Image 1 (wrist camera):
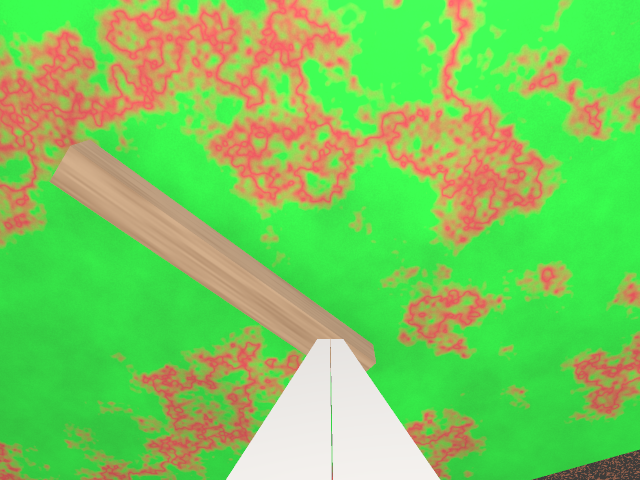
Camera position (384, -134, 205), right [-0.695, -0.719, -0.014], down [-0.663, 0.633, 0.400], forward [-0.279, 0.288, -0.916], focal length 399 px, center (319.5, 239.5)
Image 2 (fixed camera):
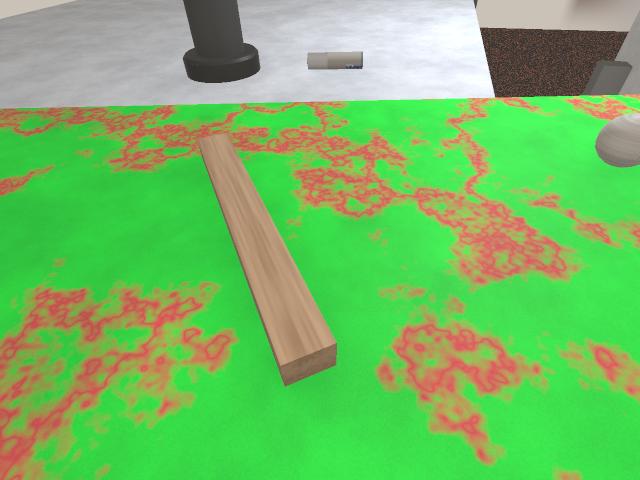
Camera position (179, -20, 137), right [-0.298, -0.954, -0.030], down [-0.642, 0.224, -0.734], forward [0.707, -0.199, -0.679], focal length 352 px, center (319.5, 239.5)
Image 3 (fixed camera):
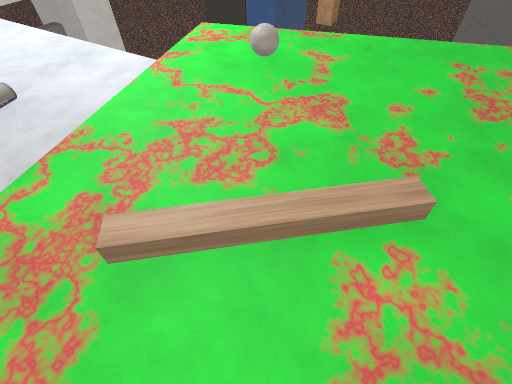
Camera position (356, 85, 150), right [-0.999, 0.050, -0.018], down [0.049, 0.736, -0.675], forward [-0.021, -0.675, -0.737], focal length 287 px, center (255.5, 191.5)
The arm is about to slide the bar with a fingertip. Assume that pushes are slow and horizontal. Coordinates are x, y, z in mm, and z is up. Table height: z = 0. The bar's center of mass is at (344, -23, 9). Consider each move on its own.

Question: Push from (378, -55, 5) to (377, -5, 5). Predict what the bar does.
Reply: It slides, and turns counterclockwise by about 20° (seen from above).

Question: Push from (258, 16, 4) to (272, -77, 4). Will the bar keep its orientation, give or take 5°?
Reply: No

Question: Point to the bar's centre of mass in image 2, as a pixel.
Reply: (246, 219)

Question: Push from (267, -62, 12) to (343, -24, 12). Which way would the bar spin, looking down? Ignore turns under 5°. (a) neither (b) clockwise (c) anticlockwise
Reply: b

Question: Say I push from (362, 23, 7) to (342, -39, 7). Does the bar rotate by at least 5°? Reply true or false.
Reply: true
